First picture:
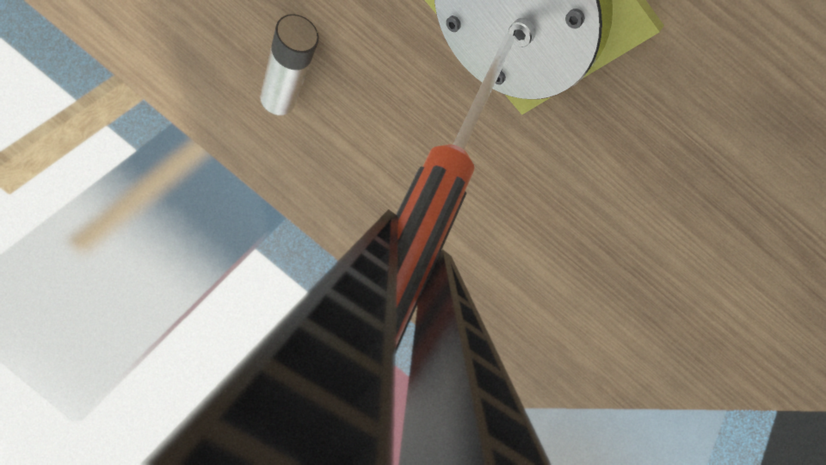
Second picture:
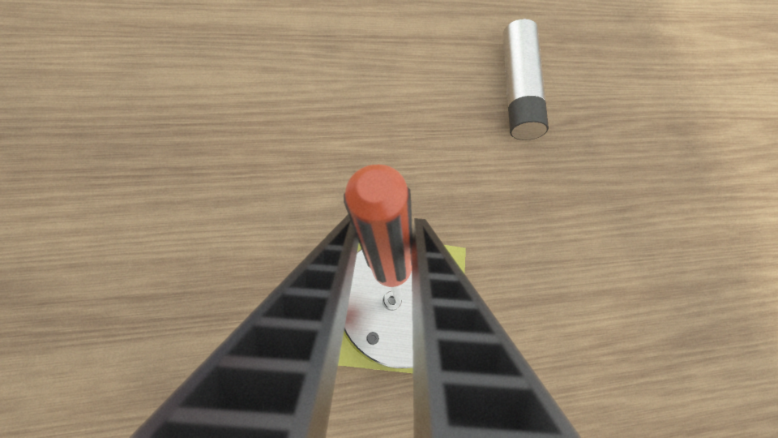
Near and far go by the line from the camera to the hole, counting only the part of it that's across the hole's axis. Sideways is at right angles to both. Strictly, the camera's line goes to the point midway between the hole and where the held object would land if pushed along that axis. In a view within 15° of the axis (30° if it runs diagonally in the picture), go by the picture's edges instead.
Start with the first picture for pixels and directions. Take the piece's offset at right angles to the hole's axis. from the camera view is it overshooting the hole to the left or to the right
to the left
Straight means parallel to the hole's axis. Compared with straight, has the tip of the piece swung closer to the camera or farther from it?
closer
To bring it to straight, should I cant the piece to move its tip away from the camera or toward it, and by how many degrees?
Tip away from the camera, 2.6°
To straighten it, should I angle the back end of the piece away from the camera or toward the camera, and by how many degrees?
Toward the camera, 2.6 degrees
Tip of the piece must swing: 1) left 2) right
2
